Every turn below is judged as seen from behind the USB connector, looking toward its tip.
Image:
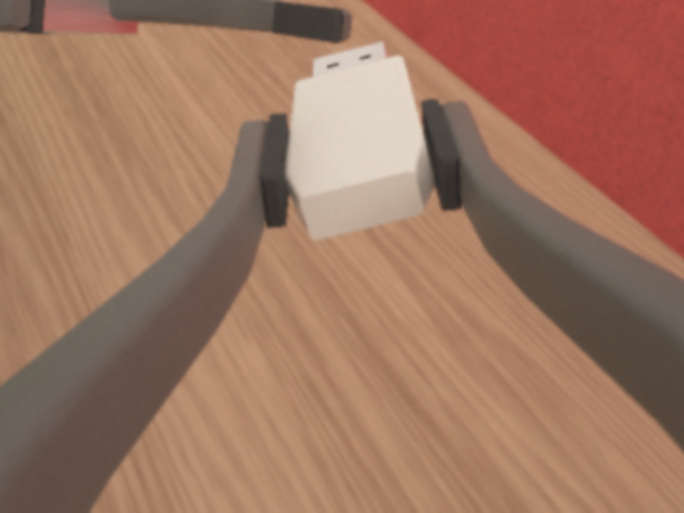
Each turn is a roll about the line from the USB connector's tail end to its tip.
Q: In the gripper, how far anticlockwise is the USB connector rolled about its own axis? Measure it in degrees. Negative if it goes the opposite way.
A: +10
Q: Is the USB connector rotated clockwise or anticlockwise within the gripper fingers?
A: anticlockwise
